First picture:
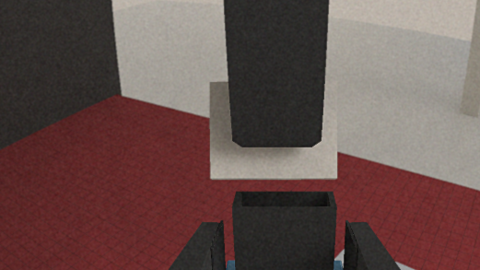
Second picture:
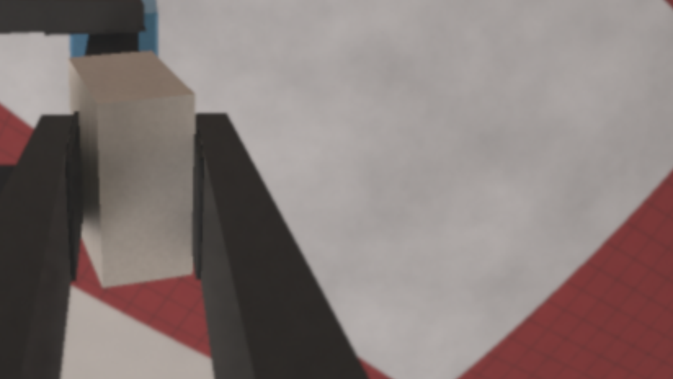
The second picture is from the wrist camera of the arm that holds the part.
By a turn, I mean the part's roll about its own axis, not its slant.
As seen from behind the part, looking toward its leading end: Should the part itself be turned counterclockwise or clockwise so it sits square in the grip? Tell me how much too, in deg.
0°
